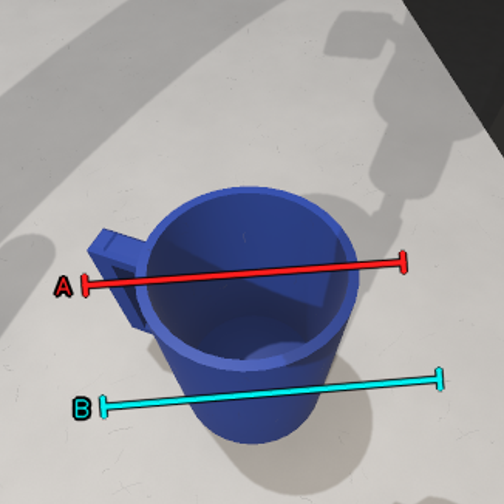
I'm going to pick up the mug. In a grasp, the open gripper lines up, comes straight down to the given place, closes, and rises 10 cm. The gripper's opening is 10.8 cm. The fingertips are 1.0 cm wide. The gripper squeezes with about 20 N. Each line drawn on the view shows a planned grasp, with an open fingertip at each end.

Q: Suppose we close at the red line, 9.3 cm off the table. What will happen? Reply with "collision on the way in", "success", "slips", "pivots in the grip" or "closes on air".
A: success
